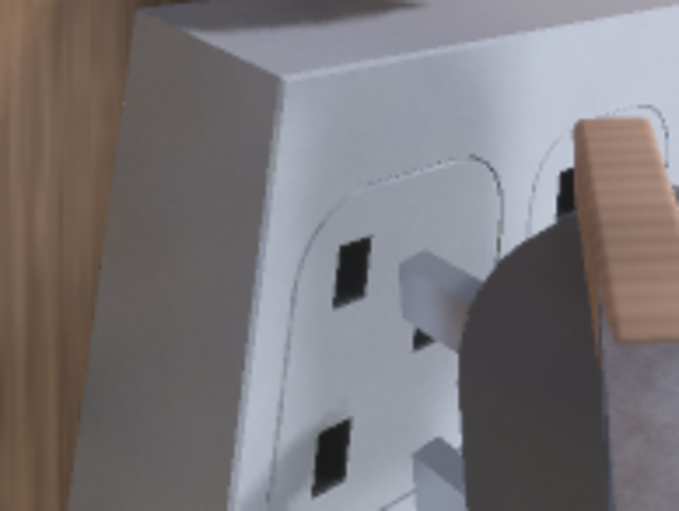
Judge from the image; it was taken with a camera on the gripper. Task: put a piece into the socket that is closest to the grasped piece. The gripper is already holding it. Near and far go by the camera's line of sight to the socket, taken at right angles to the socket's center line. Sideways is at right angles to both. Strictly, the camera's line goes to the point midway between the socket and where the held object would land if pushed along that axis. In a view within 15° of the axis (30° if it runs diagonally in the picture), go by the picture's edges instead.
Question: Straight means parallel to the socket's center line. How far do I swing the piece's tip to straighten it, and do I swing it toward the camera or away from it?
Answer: 6°, toward the camera

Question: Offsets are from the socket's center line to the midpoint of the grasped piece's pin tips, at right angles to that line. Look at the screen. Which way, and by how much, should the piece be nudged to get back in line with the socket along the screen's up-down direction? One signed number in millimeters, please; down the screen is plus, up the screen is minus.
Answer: +5.0 mm

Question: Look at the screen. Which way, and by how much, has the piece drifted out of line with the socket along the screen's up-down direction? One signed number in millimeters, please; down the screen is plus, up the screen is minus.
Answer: -5.0 mm

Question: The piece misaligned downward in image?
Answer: No

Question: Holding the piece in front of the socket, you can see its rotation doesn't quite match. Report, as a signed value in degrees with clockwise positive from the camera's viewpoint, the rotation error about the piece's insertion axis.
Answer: -10 degrees

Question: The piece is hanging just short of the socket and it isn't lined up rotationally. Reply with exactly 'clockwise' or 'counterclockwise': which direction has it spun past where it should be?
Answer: counterclockwise

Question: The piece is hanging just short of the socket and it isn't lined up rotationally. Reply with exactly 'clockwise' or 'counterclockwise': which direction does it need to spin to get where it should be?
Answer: clockwise
